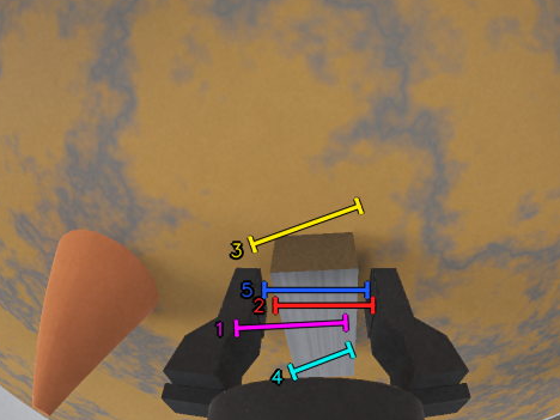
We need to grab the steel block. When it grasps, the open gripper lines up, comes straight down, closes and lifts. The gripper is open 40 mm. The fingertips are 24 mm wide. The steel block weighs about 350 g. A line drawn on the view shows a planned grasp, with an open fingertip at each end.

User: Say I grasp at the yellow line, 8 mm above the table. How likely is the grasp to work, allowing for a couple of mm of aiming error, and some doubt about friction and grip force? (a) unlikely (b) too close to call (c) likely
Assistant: a
